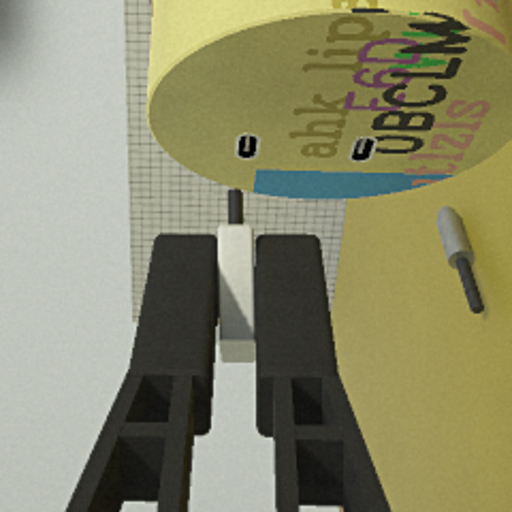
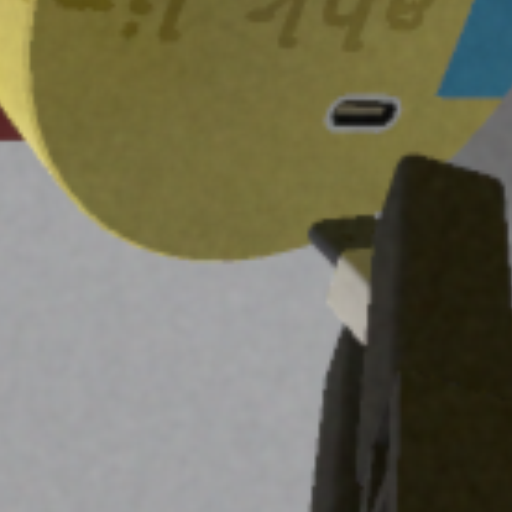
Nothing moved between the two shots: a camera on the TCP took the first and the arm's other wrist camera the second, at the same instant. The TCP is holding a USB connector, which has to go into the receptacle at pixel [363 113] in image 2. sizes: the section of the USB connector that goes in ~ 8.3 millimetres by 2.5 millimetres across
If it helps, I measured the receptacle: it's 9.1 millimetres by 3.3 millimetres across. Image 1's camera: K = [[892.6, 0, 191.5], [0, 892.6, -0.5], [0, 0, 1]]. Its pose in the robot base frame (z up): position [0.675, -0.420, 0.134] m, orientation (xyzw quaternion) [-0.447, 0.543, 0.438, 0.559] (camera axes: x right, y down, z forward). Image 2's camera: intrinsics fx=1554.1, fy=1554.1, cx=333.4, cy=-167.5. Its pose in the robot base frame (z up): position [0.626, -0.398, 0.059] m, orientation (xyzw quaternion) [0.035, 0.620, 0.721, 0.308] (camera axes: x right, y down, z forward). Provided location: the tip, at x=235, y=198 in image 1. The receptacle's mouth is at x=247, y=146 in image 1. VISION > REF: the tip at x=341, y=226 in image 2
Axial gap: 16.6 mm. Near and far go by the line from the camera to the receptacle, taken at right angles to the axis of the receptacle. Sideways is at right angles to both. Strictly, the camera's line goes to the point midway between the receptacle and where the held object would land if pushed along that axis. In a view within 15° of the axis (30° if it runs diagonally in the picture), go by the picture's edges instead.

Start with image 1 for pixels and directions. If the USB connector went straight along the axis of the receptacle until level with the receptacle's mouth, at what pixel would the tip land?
x=235, y=110

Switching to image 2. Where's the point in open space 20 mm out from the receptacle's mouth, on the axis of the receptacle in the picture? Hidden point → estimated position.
x=474, y=217

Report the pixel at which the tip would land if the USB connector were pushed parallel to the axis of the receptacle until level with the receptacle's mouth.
x=255, y=136

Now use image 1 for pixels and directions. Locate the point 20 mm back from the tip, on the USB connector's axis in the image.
x=237, y=320

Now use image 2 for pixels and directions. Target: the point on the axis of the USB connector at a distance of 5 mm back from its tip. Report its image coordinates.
x=370, y=256

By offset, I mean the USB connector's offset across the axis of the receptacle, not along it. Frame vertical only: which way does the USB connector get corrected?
Toward the top

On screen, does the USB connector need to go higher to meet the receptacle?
Yes

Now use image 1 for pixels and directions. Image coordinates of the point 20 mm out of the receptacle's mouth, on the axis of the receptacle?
x=248, y=249

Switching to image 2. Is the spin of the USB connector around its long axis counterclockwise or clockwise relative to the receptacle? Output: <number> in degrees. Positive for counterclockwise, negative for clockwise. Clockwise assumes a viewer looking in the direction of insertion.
4

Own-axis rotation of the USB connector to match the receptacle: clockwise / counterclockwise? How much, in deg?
Clockwise, 4°

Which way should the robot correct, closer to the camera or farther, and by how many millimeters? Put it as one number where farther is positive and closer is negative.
+9.8 mm
